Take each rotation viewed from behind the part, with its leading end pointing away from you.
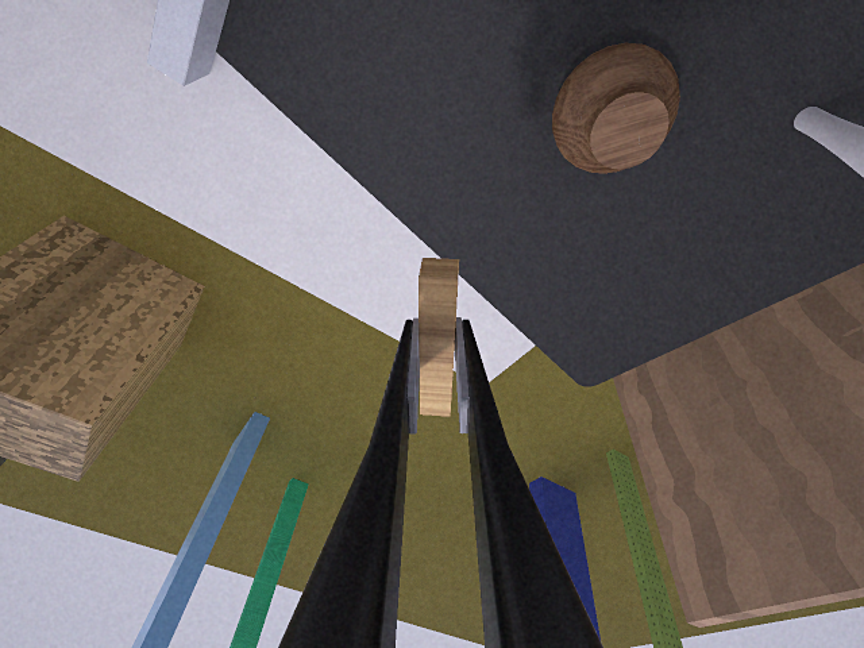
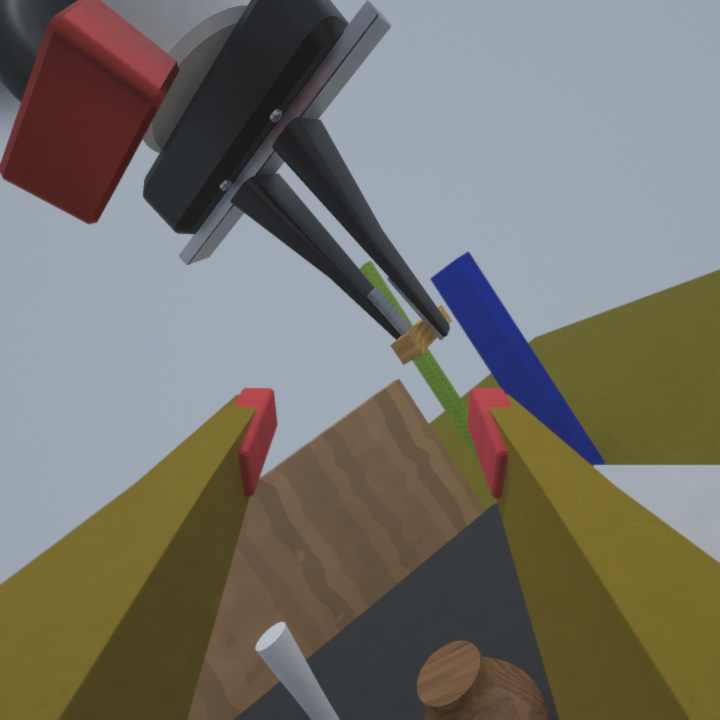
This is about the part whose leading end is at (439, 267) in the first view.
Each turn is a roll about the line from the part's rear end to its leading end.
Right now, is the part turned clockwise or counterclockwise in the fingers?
Counterclockwise

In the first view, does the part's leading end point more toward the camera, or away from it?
Toward
